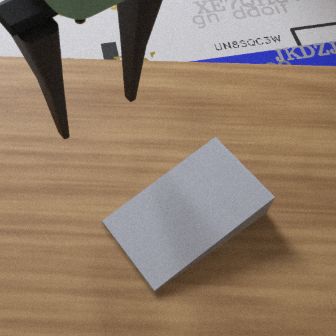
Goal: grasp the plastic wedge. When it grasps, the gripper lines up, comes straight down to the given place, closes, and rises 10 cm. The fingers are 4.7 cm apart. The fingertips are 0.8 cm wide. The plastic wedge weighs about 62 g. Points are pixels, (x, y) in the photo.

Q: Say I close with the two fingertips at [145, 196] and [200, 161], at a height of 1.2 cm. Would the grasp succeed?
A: No.
